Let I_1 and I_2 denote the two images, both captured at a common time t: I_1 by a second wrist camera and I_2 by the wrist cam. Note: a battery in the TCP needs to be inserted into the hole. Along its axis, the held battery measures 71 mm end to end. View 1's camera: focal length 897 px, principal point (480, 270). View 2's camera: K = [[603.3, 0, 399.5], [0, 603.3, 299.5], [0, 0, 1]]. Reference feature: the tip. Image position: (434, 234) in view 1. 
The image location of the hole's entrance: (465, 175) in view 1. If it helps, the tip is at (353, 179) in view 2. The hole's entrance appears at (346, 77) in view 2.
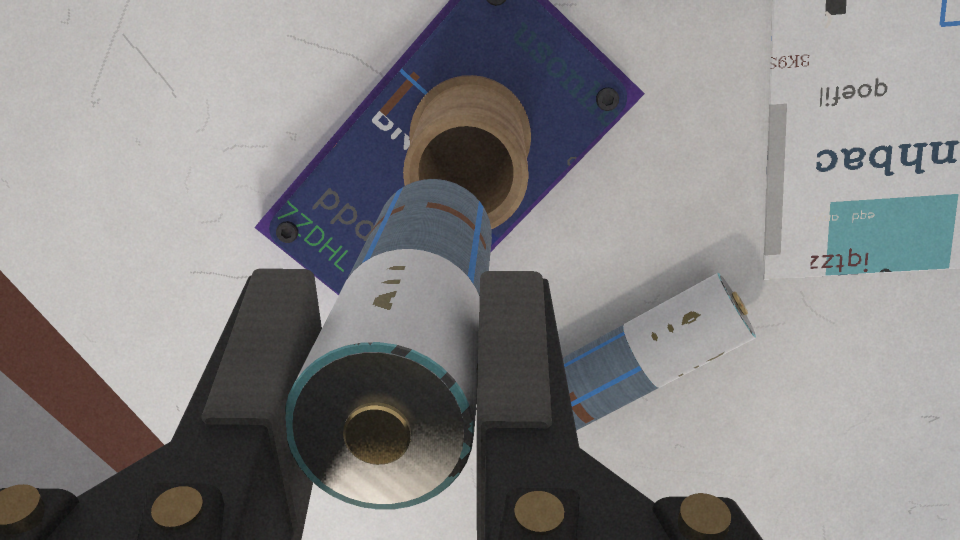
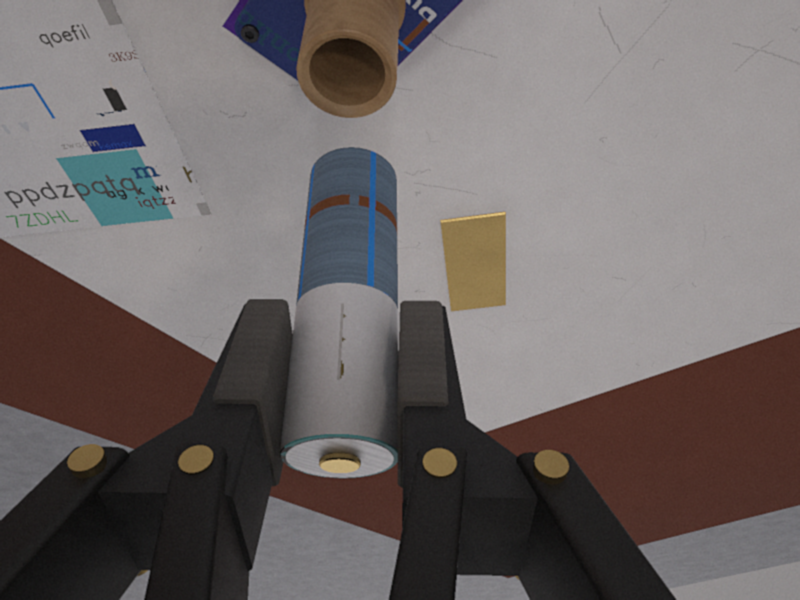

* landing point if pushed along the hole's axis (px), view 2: (362, 77)
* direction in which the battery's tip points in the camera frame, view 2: [-0.01, -0.82, 0.58]
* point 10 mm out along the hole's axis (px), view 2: (344, 99)
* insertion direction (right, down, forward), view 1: [0.02, -0.36, 0.93]

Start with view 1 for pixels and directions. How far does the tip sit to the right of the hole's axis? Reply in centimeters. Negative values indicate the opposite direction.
-0.44

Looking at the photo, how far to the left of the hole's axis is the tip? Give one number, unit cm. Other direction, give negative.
0.44
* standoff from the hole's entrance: 4.17 cm
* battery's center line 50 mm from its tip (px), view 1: (400, 352)
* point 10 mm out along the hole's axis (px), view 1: (464, 187)
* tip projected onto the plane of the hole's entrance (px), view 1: (446, 175)

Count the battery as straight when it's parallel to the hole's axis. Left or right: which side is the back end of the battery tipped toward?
Left

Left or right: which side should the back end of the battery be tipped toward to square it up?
Right
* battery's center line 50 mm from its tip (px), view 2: (344, 360)
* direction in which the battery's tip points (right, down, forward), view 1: [0.04, -0.34, 0.94]
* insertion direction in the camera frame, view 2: [0.02, -0.81, 0.59]
